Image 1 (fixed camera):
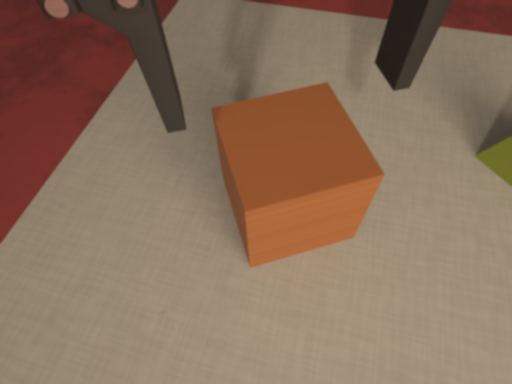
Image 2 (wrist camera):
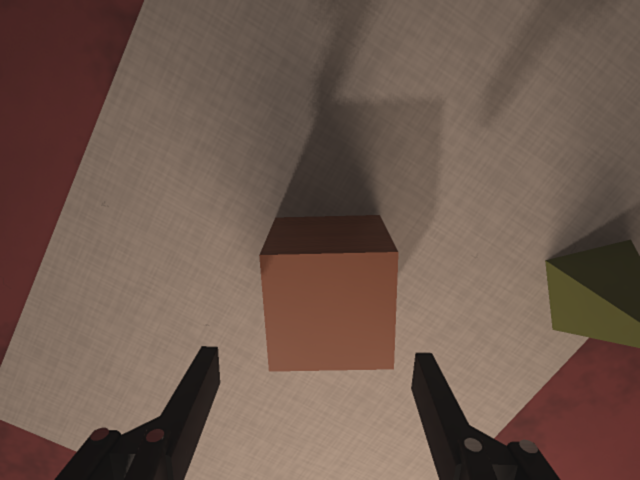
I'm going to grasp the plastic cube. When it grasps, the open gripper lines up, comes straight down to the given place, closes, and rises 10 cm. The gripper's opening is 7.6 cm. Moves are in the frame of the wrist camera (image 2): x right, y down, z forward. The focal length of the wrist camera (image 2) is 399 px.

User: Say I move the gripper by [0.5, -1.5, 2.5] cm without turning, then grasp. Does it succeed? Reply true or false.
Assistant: false

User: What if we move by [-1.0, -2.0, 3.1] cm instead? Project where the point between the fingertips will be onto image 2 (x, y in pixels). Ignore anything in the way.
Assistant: [295, 305]

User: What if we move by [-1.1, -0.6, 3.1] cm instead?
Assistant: [293, 335]

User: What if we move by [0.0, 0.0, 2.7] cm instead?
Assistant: [316, 349]

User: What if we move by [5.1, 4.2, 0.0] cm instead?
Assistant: [447, 475]

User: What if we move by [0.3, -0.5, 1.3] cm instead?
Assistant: [323, 347]

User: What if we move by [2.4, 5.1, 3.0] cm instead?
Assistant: [368, 457]
